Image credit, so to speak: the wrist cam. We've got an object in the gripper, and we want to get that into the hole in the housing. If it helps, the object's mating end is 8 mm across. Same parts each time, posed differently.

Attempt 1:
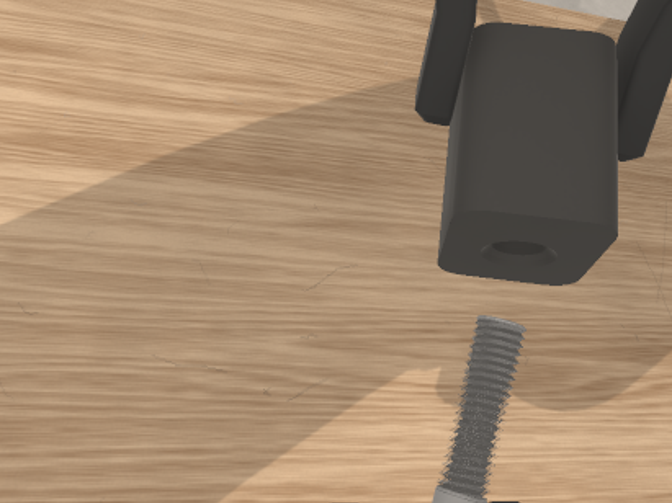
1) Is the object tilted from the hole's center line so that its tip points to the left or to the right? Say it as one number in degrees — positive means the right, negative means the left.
10

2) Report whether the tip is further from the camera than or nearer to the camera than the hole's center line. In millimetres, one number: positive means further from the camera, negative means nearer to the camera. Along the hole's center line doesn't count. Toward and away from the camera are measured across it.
-1.9

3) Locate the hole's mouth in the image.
(518, 254)

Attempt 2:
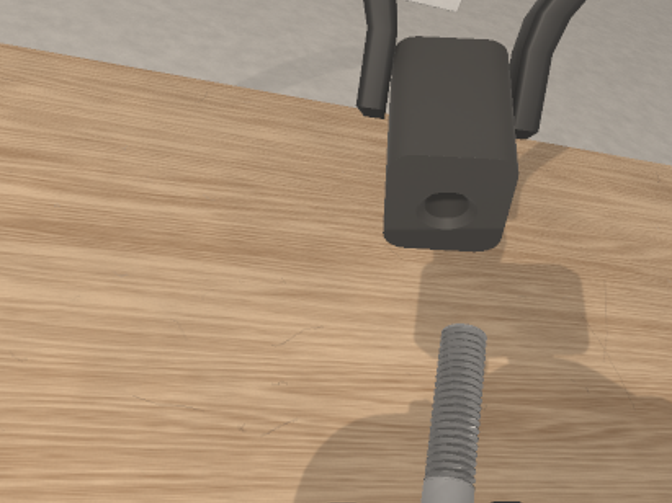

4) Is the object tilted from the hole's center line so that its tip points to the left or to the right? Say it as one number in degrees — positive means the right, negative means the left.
6

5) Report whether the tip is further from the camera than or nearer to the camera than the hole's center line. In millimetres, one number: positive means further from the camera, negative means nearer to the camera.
-3.6

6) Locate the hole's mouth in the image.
(446, 211)

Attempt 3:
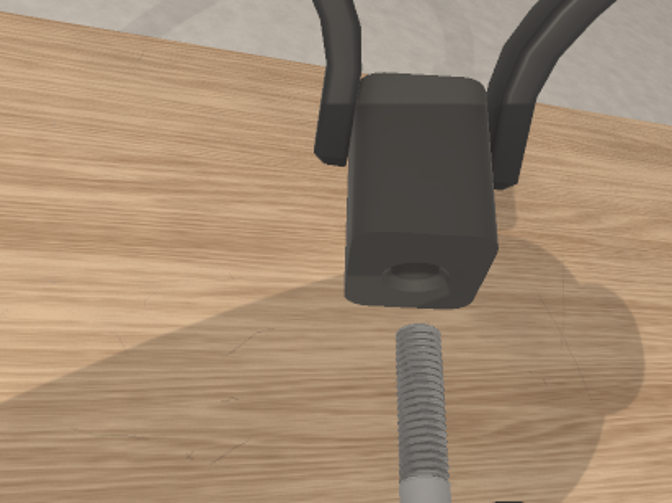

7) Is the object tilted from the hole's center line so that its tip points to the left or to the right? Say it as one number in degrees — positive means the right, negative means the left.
-1

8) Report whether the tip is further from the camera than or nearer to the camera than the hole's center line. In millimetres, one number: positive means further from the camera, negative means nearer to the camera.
1.4

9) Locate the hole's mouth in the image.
(415, 277)

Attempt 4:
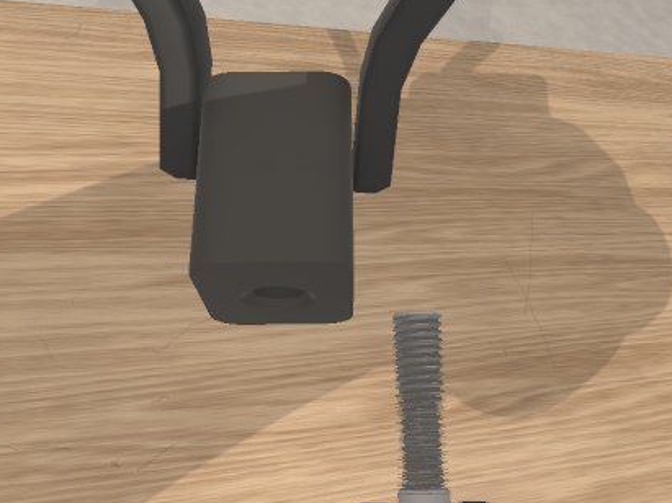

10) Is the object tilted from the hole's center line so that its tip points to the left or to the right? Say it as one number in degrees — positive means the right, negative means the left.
0

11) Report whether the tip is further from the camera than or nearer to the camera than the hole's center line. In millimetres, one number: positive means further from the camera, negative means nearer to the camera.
-2.0

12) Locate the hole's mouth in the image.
(278, 299)

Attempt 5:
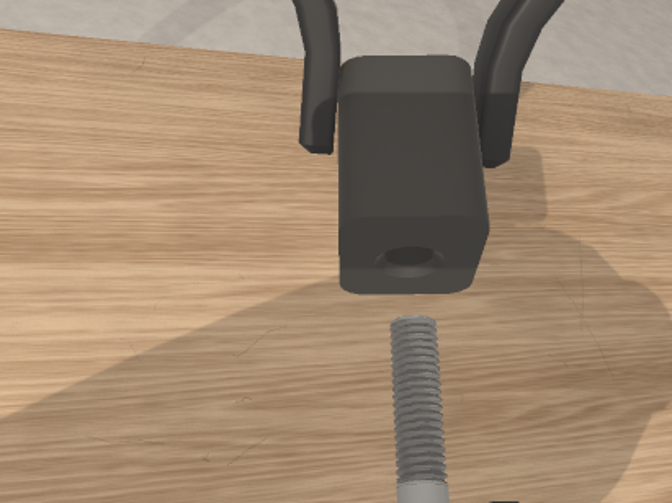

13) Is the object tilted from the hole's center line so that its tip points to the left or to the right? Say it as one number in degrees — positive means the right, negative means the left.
0

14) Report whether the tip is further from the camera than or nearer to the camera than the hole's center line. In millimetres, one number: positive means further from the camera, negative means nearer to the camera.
0.0

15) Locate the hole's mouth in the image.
(409, 262)

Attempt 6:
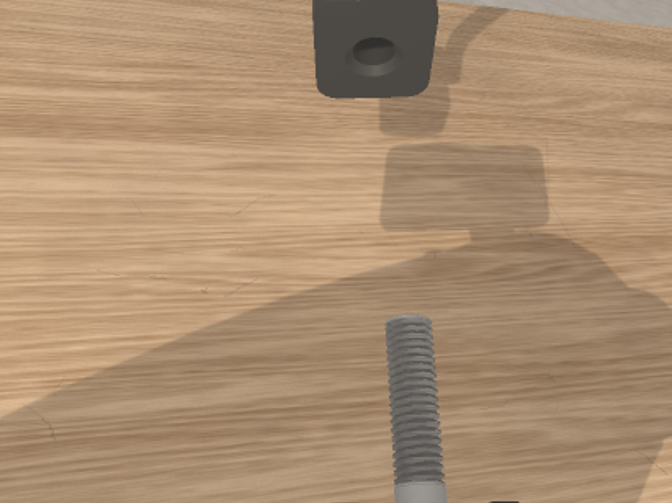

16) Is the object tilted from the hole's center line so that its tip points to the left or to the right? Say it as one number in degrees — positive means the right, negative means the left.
0

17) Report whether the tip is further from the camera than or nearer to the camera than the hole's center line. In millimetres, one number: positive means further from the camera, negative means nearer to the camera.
-2.3

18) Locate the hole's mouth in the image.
(374, 57)

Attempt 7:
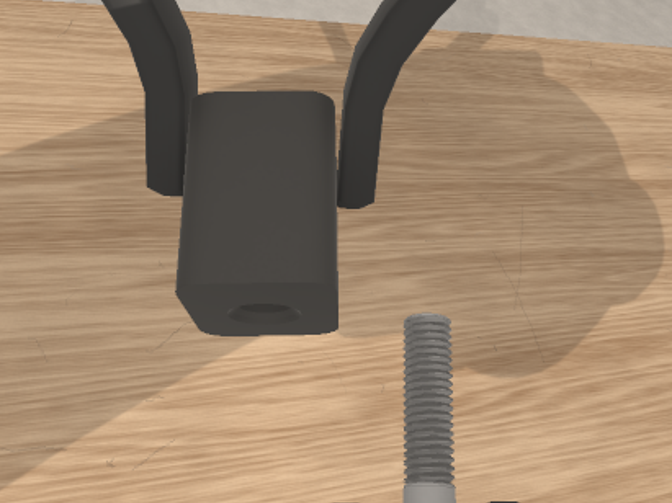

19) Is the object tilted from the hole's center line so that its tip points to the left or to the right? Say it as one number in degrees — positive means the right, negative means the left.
3

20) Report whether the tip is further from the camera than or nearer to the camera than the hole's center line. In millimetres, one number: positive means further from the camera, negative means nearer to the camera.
0.2

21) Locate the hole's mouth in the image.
(264, 314)
